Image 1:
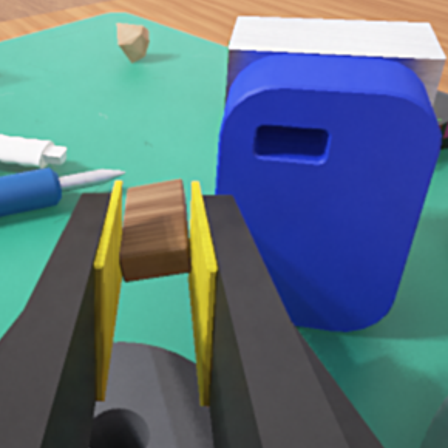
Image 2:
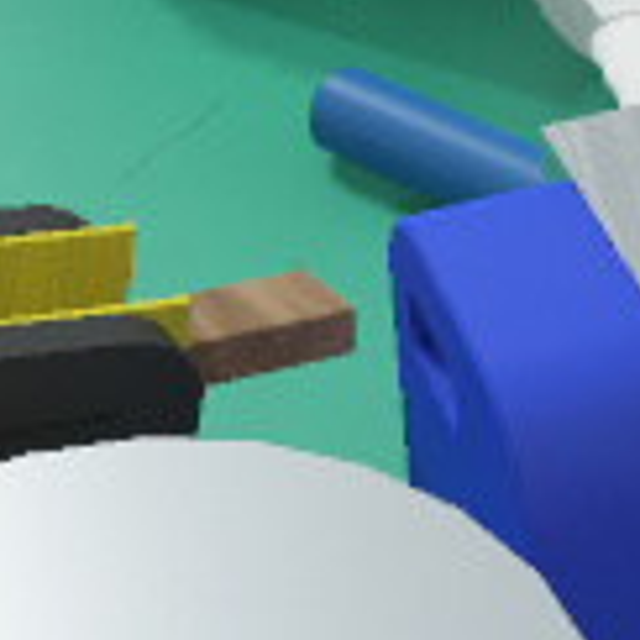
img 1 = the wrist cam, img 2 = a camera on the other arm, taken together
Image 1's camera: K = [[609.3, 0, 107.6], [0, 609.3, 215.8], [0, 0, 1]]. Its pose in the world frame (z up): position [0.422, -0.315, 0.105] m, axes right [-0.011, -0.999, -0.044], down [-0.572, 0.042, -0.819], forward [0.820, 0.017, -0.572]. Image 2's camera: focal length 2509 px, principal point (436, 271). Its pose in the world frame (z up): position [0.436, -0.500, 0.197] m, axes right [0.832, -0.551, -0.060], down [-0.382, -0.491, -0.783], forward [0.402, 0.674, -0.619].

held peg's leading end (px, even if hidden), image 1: (156, 193)
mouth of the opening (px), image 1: (290, 144)
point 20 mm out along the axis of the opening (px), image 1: (287, 201)
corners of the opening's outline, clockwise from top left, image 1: (257, 125), (330, 131), (324, 163), (253, 156)
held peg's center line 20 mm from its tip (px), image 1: (155, 236)
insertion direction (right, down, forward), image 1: [0.26, -0.56, 0.78]
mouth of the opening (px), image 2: (431, 360)
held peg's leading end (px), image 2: (331, 309)
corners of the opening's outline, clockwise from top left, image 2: (408, 289), (451, 376), (456, 433), (412, 345)
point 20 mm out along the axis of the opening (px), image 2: (220, 413)
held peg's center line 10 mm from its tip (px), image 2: (243, 329)
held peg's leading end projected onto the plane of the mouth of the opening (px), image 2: (364, 302)
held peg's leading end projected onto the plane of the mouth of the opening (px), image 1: (159, 185)
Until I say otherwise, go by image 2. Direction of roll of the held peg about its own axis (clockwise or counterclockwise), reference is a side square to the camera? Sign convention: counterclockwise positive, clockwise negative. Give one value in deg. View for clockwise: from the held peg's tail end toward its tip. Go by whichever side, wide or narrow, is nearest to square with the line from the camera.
-27
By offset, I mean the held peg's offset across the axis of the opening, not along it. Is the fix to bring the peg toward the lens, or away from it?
Toward the lens, 27.3 mm.
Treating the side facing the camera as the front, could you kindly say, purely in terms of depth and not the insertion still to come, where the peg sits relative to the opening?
Behind it
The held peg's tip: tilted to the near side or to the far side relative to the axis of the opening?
far side
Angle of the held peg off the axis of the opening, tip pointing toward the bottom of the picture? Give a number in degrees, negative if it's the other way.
+1
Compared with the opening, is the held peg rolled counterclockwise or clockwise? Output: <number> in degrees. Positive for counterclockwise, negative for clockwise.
+12
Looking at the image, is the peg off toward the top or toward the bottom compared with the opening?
It's off toward the top of the image.
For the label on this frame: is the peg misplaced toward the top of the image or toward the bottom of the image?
Top
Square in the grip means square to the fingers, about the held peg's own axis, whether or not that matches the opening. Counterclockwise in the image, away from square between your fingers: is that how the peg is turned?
Yes
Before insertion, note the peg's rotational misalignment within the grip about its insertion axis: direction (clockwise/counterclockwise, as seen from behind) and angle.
Counterclockwise, 12°
